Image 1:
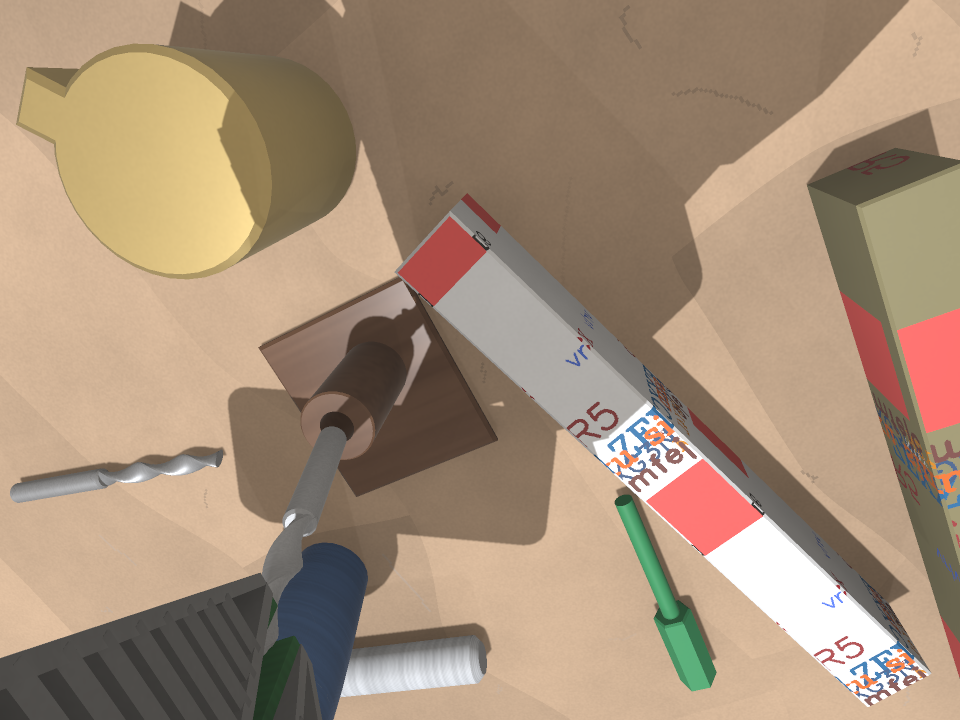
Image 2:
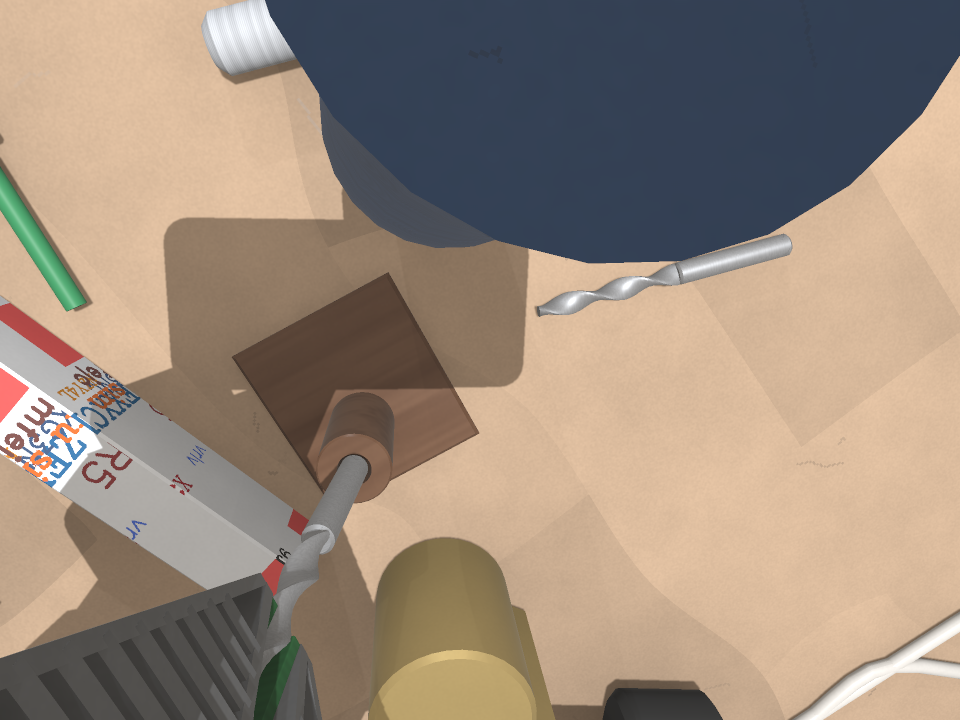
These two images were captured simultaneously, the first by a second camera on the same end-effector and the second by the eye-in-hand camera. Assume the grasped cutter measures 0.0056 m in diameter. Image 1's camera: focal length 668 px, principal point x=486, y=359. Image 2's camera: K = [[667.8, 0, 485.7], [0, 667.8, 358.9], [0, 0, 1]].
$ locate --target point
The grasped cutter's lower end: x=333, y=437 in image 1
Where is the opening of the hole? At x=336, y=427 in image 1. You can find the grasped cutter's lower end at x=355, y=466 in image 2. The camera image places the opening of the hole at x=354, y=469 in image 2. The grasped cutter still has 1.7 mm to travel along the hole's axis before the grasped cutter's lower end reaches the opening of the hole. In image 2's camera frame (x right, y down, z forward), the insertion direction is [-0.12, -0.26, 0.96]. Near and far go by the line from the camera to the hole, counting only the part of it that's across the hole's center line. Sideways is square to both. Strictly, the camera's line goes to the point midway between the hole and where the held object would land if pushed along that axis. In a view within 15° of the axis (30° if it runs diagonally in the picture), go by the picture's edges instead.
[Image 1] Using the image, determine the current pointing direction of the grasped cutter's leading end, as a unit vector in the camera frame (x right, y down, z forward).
[-0.02, -0.38, 0.93]
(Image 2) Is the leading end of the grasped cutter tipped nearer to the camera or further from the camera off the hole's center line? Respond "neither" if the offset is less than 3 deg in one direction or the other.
neither
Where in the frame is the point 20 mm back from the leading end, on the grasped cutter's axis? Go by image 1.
x=311, y=493
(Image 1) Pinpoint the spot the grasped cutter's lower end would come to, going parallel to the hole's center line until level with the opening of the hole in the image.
x=335, y=433
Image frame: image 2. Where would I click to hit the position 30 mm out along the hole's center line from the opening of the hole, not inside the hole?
x=340, y=546
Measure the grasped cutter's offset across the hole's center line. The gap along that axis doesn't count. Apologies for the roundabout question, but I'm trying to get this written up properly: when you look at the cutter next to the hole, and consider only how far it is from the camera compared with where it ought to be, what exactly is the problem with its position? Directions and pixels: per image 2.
It's too close to the camera
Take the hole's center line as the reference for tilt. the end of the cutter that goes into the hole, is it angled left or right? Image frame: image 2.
right
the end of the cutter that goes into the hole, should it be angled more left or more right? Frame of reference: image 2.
left
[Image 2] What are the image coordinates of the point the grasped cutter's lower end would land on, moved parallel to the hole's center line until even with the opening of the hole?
x=355, y=463
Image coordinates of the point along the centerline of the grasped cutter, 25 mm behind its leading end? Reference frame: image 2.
x=323, y=528
